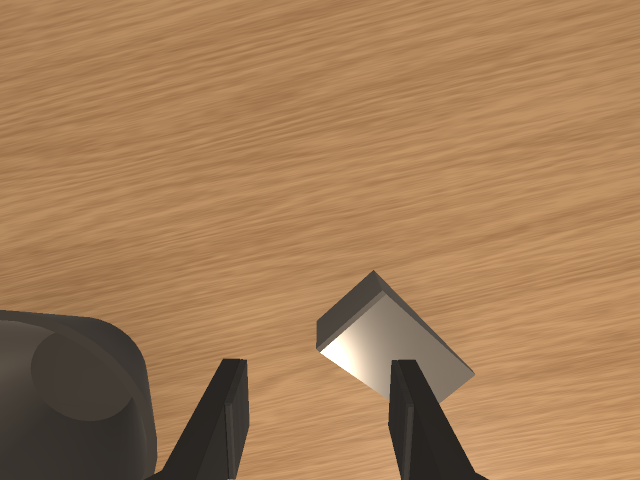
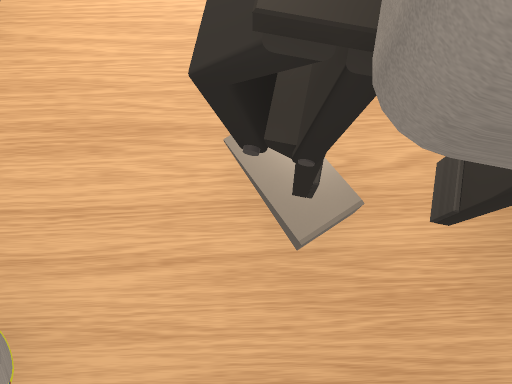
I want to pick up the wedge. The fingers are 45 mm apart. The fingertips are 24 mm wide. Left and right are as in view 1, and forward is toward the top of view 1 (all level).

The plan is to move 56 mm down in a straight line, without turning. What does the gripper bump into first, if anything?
The wedge
